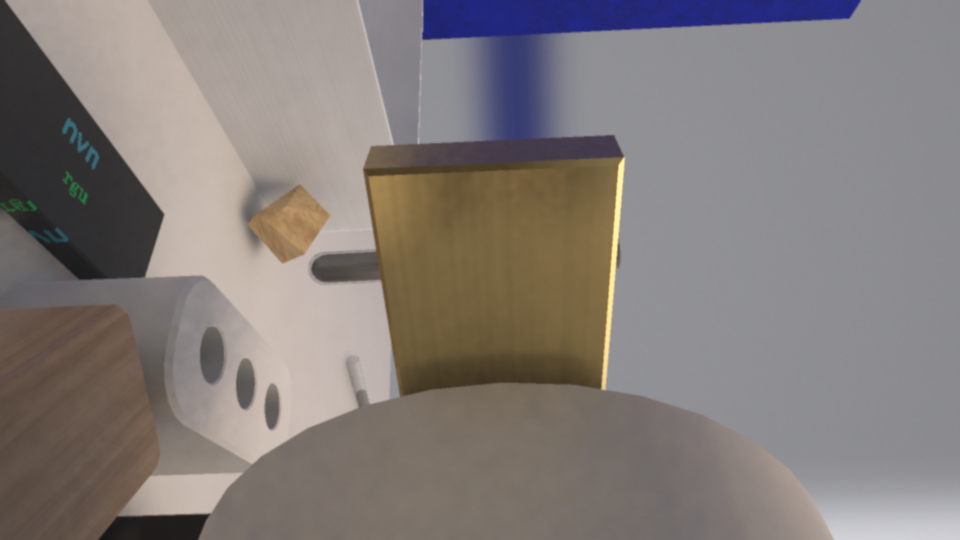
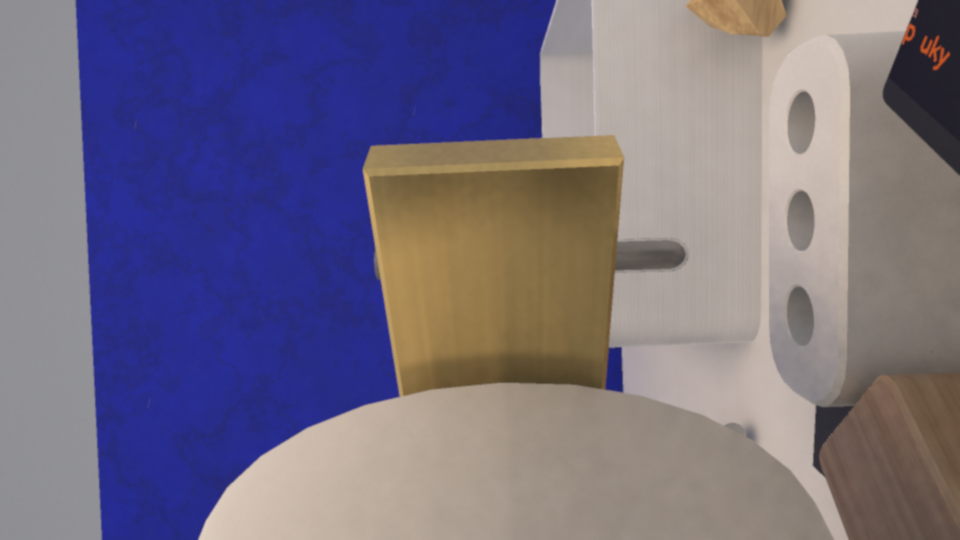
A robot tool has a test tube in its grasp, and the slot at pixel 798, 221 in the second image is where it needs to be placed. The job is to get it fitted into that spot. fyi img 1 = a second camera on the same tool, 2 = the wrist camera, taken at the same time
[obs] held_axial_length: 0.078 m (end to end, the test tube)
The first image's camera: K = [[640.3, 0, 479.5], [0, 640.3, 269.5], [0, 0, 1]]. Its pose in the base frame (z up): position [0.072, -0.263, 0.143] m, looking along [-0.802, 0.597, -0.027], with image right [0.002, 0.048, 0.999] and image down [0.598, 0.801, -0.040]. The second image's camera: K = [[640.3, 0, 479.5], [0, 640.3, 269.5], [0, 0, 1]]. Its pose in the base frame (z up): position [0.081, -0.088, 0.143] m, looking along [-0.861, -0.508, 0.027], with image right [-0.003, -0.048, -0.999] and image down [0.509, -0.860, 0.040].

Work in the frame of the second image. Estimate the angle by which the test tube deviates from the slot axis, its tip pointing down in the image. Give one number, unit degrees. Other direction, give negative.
+0.7

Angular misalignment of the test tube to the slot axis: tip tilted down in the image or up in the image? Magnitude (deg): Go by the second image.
down, 0.7°

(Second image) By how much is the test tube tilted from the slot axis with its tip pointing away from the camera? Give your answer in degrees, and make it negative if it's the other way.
-1.2

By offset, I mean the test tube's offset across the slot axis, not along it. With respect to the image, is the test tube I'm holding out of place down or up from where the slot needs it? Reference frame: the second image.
down

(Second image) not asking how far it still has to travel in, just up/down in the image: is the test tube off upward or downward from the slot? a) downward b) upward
a

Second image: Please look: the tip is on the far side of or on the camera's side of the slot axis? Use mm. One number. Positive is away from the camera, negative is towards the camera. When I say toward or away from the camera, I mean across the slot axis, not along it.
+27.1
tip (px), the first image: [308, 269]
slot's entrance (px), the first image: [247, 383]
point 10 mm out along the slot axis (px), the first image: [287, 381]
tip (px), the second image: [687, 254]
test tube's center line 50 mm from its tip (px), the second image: [487, 259]
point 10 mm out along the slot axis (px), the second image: [749, 223]
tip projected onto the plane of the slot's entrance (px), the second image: [747, 251]
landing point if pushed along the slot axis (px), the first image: [251, 271]

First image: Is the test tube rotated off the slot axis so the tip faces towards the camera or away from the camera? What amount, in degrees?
towards, 1.0°

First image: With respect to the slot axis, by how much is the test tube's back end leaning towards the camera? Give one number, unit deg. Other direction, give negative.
-1.0
